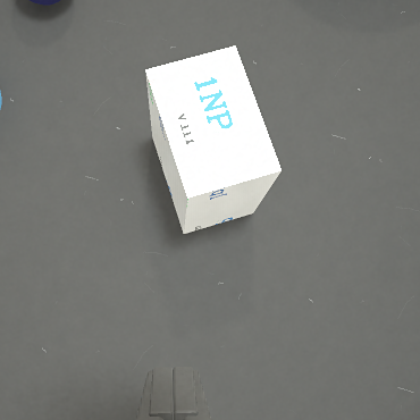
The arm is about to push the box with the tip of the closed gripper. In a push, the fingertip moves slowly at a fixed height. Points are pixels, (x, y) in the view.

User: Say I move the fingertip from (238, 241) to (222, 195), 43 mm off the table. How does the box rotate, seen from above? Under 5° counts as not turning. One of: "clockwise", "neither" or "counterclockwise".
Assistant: neither
